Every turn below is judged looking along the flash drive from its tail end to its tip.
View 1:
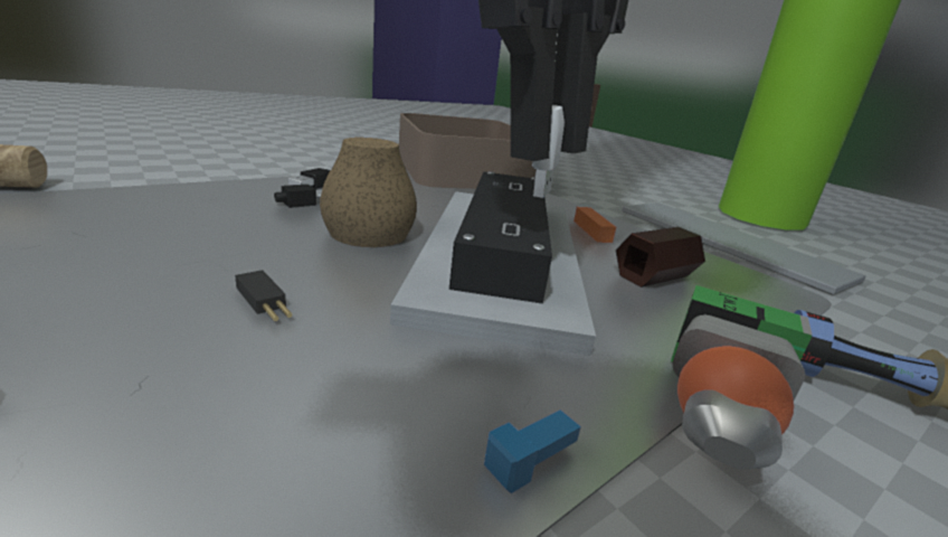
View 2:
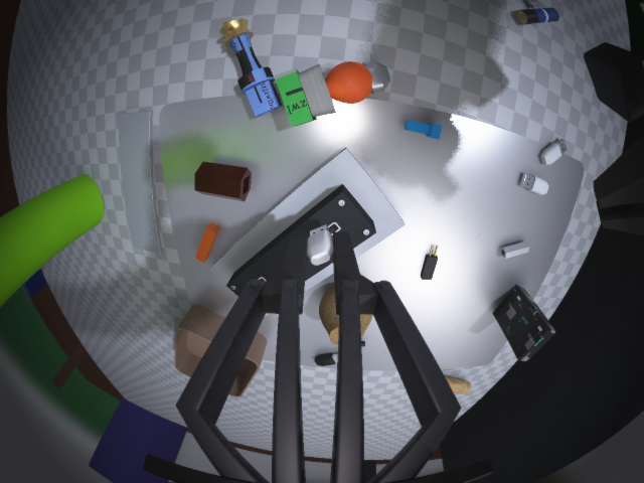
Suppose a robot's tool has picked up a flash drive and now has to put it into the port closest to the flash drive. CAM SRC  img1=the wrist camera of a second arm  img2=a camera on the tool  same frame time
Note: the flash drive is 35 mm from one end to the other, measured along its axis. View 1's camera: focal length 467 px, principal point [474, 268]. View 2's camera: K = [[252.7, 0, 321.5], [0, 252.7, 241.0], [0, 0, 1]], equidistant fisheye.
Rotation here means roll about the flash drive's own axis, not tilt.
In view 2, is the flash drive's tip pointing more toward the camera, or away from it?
Away
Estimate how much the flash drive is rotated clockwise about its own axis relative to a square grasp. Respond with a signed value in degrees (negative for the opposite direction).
-25
